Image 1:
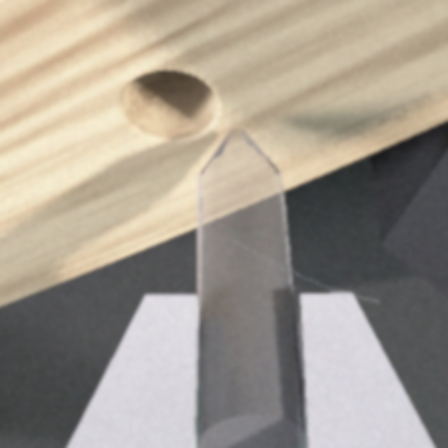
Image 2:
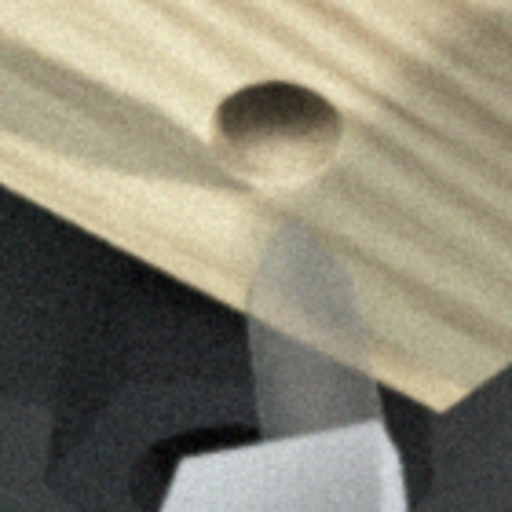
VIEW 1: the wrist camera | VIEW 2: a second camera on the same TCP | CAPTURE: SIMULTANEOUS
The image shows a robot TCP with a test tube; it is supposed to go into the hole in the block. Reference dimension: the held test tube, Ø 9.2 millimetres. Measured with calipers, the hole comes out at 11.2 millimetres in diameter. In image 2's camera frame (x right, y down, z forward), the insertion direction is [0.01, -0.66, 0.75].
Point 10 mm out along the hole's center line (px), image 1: (165, 172)
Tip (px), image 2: (289, 228)
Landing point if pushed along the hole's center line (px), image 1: (237, 115)
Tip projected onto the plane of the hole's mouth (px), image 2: (290, 202)
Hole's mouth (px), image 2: (274, 135)
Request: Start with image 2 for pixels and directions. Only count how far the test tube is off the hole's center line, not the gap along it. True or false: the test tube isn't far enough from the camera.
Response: False
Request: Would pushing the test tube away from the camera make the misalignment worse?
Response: Yes
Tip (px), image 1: (237, 135)
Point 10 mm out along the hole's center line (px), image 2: (273, 218)
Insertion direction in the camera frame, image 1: [0.01, -0.66, 0.75]
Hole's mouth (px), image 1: (169, 107)
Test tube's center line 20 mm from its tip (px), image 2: (319, 410)
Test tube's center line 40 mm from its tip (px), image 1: (252, 429)
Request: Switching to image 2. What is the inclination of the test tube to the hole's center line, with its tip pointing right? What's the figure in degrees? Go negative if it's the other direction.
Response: -7
